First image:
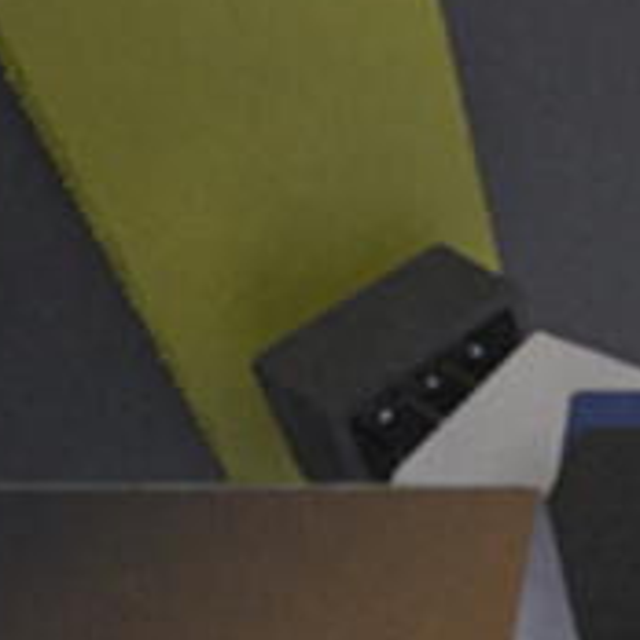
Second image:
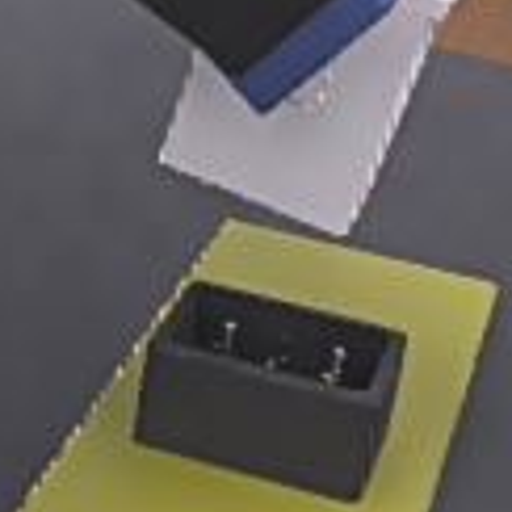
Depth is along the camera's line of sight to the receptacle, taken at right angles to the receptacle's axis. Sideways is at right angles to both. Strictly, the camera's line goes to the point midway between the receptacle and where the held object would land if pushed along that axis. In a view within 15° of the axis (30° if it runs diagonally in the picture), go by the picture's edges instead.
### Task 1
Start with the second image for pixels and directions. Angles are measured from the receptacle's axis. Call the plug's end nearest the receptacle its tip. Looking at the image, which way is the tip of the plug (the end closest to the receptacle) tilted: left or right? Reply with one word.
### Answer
left
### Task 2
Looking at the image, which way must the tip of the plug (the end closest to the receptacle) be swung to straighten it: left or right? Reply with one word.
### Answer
right
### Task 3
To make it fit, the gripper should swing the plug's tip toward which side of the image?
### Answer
Right
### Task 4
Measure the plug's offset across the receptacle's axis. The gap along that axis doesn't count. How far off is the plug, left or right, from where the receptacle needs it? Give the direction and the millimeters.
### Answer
4.6 mm left
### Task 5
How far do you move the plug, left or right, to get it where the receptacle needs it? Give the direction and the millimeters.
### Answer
4.6 mm right
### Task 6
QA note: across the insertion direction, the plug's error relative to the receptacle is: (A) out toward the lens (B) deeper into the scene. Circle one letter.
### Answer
B
